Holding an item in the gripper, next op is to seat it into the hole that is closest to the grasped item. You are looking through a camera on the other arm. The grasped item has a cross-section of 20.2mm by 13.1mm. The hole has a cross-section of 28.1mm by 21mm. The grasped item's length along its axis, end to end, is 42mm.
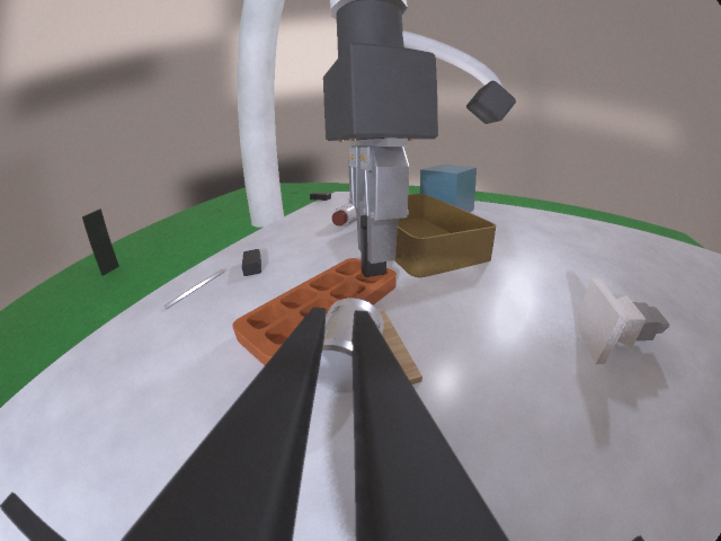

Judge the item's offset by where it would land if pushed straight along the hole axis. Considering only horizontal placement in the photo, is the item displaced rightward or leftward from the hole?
It's displaced rightward.

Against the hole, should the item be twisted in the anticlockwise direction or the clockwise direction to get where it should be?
anticlockwise

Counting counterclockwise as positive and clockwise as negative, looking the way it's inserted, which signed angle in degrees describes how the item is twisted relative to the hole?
-33°
